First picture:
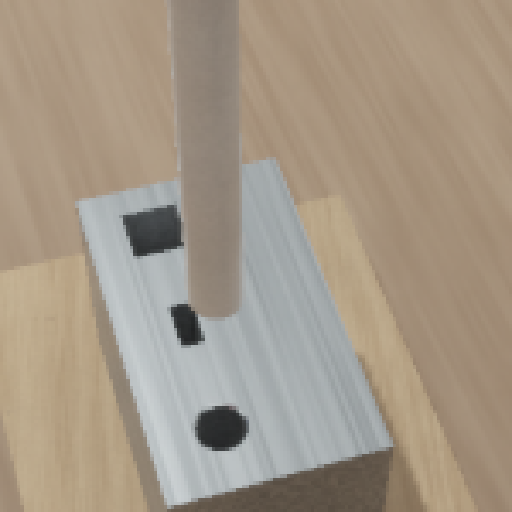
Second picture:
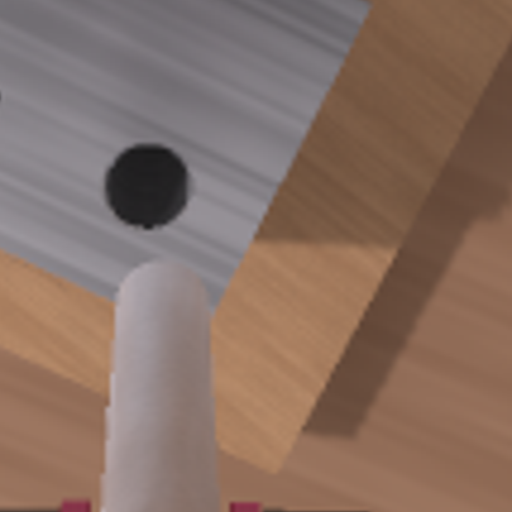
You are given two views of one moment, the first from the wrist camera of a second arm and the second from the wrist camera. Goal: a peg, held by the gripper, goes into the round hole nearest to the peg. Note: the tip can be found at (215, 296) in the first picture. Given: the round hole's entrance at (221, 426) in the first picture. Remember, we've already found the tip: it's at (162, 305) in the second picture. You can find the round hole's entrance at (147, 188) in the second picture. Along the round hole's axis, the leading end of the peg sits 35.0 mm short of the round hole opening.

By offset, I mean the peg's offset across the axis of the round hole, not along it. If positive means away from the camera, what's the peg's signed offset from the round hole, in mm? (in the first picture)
-1.8 mm

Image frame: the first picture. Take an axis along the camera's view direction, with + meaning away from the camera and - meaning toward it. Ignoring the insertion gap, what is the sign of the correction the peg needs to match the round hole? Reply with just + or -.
+

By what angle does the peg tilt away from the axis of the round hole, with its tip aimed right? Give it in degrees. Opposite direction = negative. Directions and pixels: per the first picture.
0

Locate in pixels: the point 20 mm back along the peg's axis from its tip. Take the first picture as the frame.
(211, 194)

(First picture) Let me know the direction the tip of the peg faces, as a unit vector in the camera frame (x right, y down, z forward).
[-0.05, 0.57, 0.82]

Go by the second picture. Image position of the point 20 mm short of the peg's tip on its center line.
(161, 383)

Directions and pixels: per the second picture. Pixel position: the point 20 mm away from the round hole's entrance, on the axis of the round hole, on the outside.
(146, 243)

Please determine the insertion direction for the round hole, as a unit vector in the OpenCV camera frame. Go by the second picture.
[0.02, -0.40, 0.92]

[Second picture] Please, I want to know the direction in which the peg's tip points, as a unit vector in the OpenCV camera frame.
[0.02, -0.40, 0.92]

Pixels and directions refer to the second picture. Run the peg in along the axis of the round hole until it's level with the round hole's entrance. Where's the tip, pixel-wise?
(163, 199)

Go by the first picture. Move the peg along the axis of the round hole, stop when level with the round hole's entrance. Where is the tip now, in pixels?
(222, 437)

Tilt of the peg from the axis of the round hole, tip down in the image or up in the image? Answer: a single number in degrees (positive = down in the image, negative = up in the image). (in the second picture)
0
